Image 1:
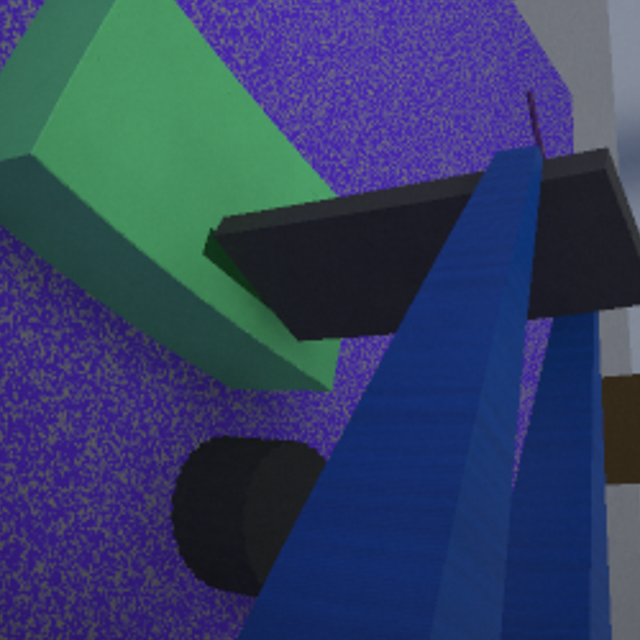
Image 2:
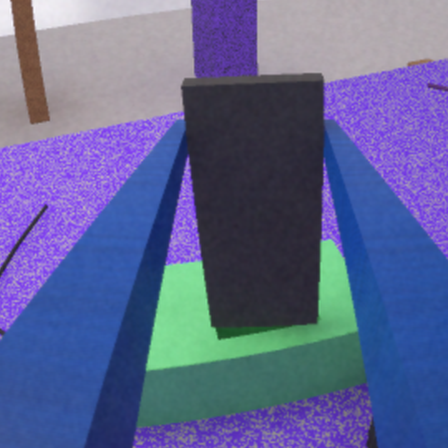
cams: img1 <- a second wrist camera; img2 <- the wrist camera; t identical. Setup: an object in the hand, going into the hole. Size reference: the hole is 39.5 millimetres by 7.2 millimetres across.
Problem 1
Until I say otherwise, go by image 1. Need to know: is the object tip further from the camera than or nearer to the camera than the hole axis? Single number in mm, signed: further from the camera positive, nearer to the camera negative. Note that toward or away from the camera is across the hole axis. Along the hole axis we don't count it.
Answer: -2.4
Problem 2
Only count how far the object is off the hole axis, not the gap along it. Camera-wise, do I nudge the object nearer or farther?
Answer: farther
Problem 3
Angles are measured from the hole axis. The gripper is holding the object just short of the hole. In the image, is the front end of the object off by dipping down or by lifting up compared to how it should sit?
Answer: down
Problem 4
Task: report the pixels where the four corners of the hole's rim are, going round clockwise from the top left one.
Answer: (210, 227), (300, 305), (295, 329), (202, 253)
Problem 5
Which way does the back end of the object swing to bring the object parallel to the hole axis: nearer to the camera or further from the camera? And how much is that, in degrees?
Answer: 0.9 degrees further
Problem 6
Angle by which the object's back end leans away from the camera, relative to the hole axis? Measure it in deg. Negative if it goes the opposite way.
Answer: -0.9
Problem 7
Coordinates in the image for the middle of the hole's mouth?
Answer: (254, 281)
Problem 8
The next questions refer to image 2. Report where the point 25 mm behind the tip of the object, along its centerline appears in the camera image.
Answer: (261, 271)
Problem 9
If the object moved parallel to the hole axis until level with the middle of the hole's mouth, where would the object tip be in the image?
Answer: (264, 327)
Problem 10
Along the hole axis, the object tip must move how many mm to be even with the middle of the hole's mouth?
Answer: 3.8 mm
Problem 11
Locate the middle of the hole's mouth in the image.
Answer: (268, 323)
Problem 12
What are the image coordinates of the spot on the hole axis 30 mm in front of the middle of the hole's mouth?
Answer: (269, 265)
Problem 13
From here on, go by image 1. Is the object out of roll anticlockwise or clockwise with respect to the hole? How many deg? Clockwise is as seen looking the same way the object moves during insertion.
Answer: 13.7 degrees clockwise
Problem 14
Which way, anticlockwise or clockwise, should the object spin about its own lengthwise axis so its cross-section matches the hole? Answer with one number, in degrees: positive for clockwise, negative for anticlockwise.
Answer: -13.7
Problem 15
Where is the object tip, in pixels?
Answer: (260, 282)
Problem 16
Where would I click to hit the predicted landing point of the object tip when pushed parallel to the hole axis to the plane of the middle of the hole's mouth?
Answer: (248, 283)
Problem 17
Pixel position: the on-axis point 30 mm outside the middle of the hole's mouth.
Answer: (353, 274)
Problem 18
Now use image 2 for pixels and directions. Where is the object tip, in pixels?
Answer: (264, 320)
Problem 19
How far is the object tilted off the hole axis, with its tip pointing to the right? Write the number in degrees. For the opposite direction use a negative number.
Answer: 2.0
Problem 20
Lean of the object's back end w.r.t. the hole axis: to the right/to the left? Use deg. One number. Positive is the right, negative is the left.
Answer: -2.0
